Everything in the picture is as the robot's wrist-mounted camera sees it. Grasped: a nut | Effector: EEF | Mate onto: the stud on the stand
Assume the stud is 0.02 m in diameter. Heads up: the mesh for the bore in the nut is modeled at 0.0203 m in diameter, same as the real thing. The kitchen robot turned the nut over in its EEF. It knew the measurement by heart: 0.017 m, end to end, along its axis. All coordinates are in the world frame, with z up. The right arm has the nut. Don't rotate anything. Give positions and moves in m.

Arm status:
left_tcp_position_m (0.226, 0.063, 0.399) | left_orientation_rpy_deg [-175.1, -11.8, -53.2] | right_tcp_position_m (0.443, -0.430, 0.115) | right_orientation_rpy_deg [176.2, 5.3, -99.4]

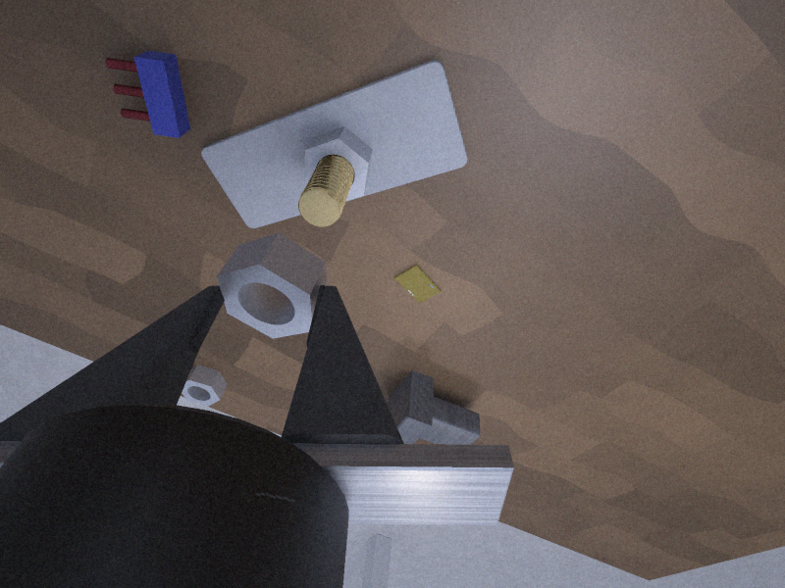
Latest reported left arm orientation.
[-175.1, -11.8, -53.2]
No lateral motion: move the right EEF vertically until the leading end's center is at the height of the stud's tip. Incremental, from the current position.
(0.000, 0.000, -0.046)
